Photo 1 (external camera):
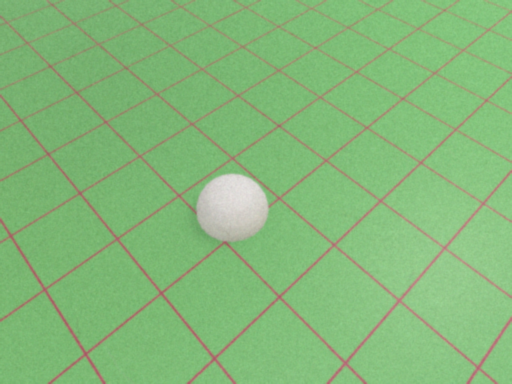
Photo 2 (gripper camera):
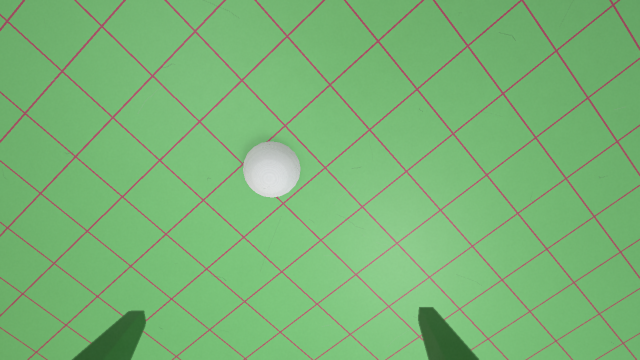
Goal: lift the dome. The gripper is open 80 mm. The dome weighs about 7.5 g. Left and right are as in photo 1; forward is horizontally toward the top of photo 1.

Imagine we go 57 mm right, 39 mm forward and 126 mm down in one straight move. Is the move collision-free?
Yes.
